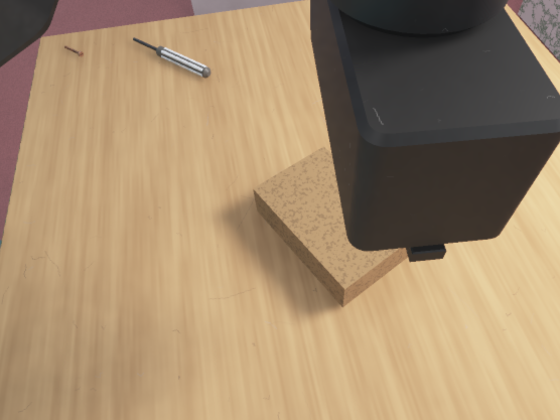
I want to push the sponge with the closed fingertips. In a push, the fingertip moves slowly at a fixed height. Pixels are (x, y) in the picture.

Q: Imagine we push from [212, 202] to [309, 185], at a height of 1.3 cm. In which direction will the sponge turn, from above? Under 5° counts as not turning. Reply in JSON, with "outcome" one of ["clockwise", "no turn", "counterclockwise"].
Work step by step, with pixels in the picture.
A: In the picture, it goes mostly right.
The center of mass is at [332, 221].
The push's line passes above the center of mass.
Pushing right, above the center of mass, turns it clockwise.
Answer: {"outcome": "clockwise"}
